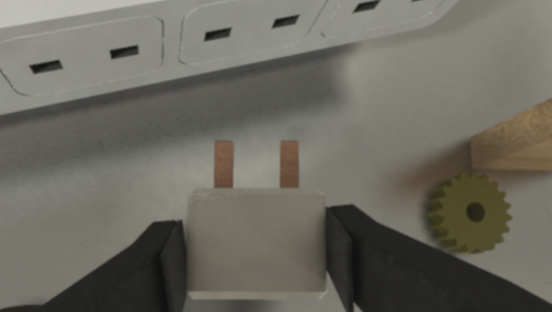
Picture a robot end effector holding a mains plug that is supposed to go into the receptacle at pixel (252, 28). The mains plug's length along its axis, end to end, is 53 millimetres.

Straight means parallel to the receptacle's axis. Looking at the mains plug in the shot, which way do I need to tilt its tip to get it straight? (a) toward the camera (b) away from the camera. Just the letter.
a
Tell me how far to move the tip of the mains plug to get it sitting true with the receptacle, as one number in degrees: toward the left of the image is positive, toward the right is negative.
16°
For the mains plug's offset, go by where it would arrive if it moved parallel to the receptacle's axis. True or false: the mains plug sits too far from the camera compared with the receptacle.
True
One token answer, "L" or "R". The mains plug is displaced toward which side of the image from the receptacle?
L
